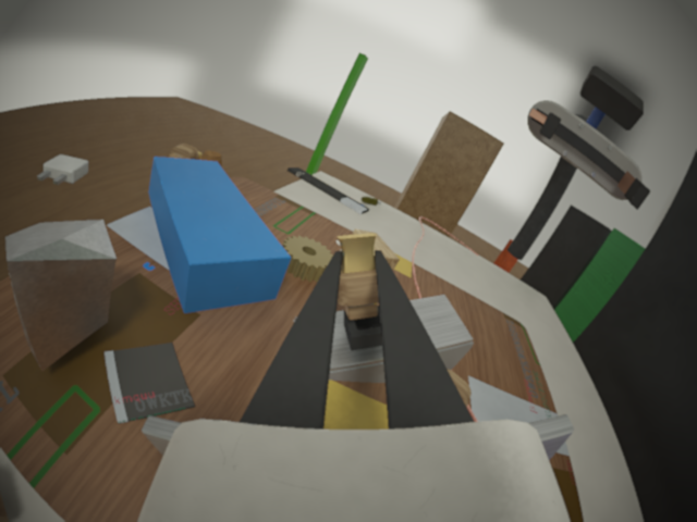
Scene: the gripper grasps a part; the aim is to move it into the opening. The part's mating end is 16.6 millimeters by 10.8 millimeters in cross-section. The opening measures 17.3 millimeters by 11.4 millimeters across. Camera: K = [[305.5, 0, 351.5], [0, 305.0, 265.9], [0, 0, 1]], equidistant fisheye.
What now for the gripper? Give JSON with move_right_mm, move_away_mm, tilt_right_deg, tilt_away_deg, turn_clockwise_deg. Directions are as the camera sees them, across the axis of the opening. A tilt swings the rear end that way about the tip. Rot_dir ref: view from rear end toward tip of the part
{"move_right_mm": 5.3, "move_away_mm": 0.5, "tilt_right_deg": 6, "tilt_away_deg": -21, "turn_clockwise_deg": -1}

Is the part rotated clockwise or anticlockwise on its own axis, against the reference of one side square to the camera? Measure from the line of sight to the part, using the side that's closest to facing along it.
anticlockwise

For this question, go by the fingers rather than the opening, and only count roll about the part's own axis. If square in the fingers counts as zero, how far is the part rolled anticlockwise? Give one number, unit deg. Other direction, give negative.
13

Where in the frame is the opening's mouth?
(370, 319)

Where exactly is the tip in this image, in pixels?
(361, 314)

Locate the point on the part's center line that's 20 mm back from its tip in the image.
(359, 281)

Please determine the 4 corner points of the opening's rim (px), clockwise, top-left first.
(353, 315), (381, 310), (387, 324), (358, 329)

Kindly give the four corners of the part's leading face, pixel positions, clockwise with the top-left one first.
(346, 312), (372, 309), (377, 316), (349, 319)

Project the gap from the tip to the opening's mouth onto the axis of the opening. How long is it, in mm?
4.4 mm

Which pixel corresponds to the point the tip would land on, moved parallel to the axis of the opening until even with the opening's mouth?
(361, 319)

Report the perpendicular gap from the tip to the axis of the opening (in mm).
5.3
